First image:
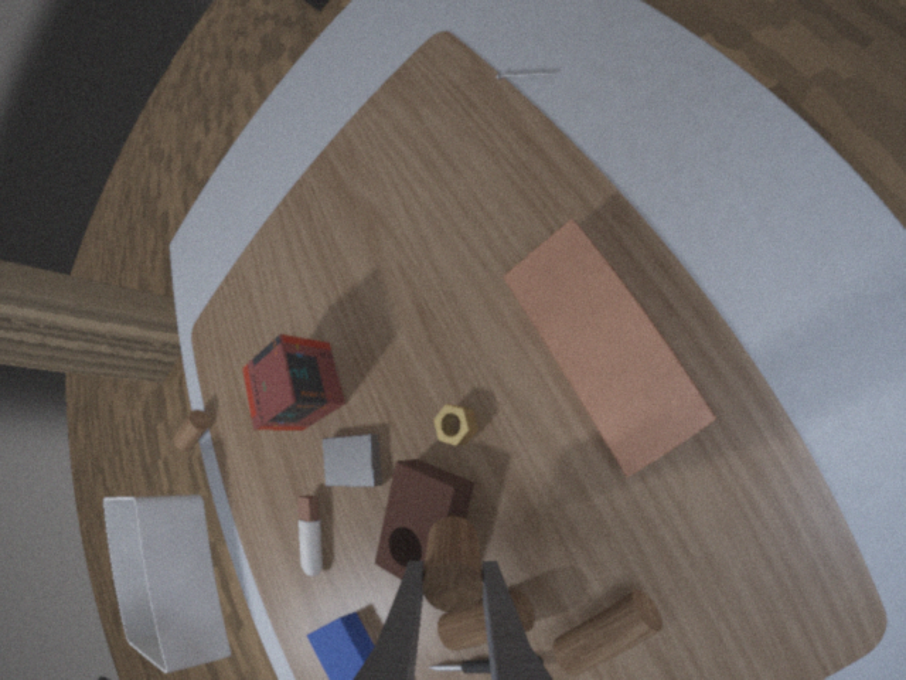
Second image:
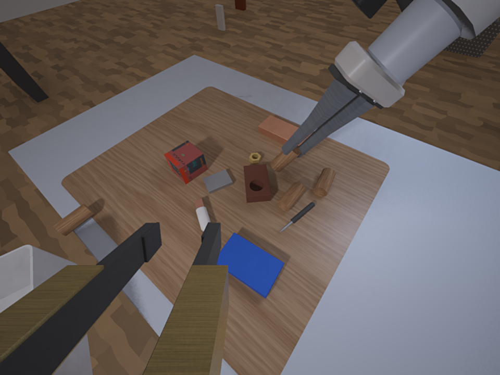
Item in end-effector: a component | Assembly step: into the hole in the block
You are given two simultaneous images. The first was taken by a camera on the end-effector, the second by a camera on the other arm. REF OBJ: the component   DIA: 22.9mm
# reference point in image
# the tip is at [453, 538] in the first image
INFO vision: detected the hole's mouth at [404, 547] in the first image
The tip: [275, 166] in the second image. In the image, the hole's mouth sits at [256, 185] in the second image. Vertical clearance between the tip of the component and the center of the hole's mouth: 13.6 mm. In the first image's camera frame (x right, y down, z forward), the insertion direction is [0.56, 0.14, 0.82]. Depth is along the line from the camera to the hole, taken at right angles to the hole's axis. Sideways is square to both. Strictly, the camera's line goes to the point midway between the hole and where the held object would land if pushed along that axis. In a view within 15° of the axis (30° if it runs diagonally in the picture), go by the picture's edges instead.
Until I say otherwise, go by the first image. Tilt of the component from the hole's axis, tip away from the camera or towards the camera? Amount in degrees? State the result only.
Away, 28°

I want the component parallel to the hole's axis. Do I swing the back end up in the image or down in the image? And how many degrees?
Up, 22°

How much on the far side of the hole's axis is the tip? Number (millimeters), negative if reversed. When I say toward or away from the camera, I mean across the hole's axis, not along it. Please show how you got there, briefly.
The first image: tip at [453, 538], hole at [404, 547]
The second image: tip at [275, 166], hole at [256, 185]
Let g be the gap along the axis, d the offset away from the first image's camera, and s the offset downward in the first image
s ≈ 3.9 mm
In the first image it looks -22.4 mm out along the axis: 0.67 g + 0.74 d - 0.01 s = -22.4
In the second image it looks 30.8 mm out along the axis: 0.58 g - 0.59 d - 0.56 s = 30.8
Solving: g = 13.6 mm, d = -42.5 mm
So: -42.5
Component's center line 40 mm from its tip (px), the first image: [453, 580]
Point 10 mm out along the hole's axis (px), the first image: [392, 551]
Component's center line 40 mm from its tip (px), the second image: [292, 151]
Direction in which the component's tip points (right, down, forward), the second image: [-0.54, 0.52, 0.66]
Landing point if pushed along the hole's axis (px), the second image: [275, 171]
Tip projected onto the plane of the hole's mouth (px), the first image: [468, 532]

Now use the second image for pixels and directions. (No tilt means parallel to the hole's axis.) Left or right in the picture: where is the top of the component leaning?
Right

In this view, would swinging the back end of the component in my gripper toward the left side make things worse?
No

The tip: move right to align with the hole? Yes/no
No

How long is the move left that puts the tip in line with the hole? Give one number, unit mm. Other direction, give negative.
30.2
